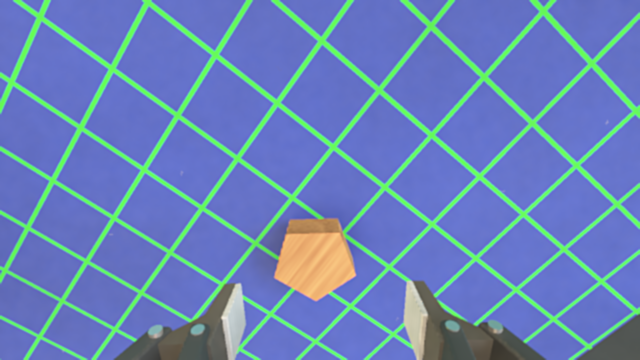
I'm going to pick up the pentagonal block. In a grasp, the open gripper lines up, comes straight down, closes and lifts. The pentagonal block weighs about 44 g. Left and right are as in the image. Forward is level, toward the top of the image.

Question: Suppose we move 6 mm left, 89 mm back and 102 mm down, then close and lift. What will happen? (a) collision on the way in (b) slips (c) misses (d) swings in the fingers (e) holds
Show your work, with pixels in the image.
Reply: Open fingertips: (273, 305) and (357, 304)
Their height above the table: 12 mm
Way in: clear.
Between the pads: nothing. They close 4 mm to the side of it.
Answer: c

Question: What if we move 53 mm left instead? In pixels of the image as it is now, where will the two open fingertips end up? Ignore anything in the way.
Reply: (130, 303) and (291, 301)

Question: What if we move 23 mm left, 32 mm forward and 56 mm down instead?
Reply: (225, 196) and (347, 194)
